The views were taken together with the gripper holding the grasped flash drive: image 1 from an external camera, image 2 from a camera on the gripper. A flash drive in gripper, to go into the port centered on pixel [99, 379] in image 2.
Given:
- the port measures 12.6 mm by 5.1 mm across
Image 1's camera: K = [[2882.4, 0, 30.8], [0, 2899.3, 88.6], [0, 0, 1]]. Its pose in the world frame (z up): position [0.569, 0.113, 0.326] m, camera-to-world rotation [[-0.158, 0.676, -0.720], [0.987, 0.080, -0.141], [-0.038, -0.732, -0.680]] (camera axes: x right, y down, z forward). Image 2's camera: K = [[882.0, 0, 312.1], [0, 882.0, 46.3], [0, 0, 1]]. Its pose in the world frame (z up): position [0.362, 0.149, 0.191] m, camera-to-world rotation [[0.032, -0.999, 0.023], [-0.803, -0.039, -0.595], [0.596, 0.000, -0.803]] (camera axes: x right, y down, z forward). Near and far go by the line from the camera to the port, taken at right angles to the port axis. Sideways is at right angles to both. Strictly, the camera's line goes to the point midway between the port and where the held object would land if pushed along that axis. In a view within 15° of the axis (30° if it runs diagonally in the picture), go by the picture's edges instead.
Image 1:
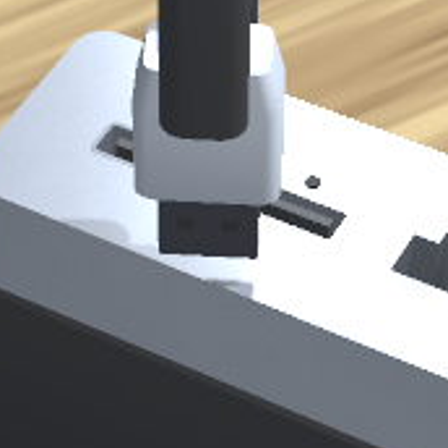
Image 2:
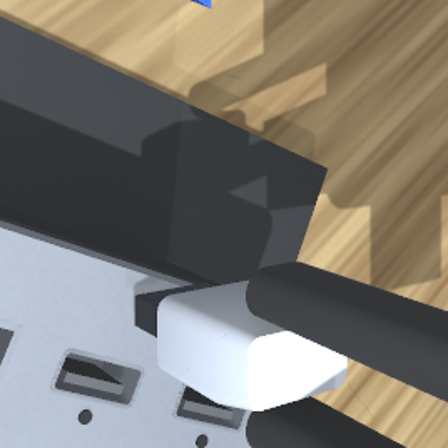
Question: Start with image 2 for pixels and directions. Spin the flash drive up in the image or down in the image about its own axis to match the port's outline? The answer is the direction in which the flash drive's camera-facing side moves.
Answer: up

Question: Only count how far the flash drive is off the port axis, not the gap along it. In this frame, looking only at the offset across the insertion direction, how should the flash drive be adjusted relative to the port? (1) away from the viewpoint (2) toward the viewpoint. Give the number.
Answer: 2

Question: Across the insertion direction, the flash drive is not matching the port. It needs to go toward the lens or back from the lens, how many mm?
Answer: Toward the lens, 1.6 mm.

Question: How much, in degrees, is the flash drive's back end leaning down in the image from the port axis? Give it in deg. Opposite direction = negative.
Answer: -1

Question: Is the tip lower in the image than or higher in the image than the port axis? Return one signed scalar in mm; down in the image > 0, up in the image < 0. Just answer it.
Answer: -14.0

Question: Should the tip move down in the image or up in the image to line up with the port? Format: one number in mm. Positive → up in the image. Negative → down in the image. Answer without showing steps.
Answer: -14.0
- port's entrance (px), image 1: (293, 209)
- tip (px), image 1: (209, 244)
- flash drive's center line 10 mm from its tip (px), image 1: (208, 186)
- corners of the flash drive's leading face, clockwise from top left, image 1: (161, 228), (259, 233), (257, 260), (158, 254)
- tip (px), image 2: (171, 303)
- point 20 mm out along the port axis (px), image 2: (162, 426)
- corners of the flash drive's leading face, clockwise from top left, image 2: (133, 294), (206, 281), (206, 311), (133, 326)
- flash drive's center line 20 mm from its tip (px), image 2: (243, 337)
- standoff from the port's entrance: 3.5 mm
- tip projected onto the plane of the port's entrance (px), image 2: (160, 297)
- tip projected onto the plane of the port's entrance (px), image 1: (208, 264)

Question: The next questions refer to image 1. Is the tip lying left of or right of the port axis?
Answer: left

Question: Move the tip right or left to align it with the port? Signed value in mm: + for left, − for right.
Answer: -10.2
